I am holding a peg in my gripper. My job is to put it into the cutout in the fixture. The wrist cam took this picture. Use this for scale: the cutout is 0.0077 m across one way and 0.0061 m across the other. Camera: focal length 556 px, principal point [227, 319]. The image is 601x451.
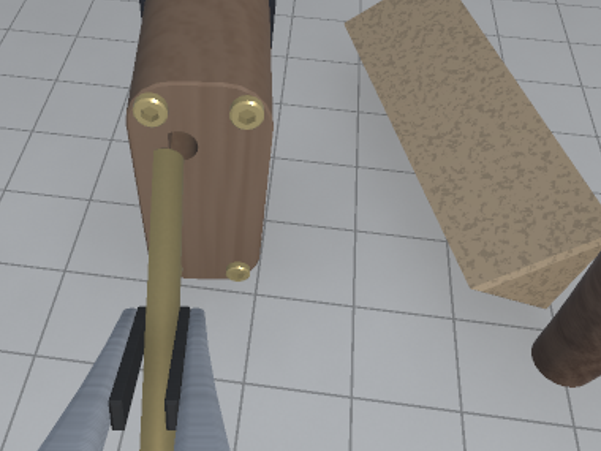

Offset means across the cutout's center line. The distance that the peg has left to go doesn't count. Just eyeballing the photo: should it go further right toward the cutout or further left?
It should go further right.
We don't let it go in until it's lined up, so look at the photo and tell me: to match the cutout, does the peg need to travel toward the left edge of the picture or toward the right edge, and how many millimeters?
Toward the right edge, 2.5 mm
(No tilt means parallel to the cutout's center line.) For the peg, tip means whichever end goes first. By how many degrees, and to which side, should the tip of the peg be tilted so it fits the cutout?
3° to the right
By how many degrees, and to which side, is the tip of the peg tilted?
3° to the left
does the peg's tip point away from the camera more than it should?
no
